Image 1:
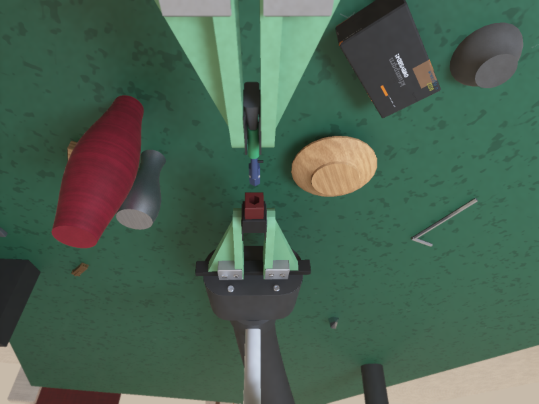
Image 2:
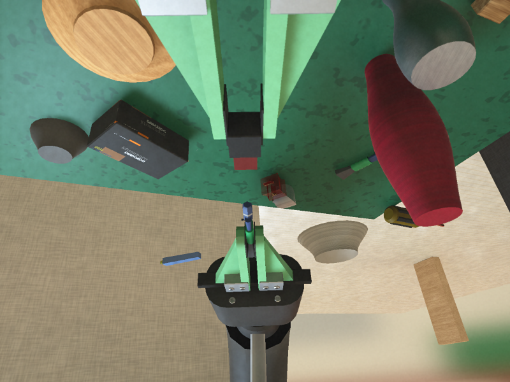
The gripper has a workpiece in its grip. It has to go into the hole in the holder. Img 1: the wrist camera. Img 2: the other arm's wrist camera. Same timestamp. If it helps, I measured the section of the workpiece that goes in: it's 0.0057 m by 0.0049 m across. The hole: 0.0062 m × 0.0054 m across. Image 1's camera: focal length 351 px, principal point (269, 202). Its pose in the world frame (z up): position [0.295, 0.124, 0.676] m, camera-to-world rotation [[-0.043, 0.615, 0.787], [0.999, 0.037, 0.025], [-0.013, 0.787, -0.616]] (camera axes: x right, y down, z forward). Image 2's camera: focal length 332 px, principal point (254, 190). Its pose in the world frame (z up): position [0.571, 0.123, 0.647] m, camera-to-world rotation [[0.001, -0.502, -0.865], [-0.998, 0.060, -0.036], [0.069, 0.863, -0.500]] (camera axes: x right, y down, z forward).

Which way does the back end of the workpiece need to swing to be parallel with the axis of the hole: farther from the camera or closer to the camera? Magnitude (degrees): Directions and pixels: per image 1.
farther, 1 deg
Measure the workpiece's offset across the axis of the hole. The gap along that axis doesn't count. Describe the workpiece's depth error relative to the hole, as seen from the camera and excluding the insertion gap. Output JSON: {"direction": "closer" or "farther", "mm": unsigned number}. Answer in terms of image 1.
{"direction": "closer", "mm": 8.2}
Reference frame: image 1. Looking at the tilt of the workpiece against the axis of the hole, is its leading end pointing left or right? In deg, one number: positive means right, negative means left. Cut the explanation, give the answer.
+2
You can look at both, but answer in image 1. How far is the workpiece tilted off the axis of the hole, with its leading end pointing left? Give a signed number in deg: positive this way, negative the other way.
-2
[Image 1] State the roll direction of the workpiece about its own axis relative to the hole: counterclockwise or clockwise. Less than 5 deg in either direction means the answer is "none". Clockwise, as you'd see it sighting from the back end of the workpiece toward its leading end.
none
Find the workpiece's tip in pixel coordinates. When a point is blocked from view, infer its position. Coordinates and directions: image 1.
(254, 182)
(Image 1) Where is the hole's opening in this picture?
(254, 200)
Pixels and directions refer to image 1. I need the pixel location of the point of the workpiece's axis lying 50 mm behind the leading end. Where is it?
(251, 98)
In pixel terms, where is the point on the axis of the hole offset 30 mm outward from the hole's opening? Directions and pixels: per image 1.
(254, 163)
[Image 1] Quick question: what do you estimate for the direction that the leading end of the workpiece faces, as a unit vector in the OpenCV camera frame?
[-0.01, 0.55, 0.83]
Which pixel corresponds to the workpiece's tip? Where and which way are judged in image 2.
(247, 204)
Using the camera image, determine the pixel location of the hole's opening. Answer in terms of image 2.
(245, 160)
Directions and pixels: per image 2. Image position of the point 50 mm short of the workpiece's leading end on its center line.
(251, 246)
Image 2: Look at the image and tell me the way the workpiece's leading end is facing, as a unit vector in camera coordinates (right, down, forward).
[-0.03, -0.57, -0.82]
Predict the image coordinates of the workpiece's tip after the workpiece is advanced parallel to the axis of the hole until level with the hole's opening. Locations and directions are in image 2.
(245, 175)
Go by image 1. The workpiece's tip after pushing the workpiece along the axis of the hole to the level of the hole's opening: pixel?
(254, 212)
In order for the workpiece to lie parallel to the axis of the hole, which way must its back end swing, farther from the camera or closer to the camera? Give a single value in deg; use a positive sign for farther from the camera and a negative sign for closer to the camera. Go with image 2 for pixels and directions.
+1
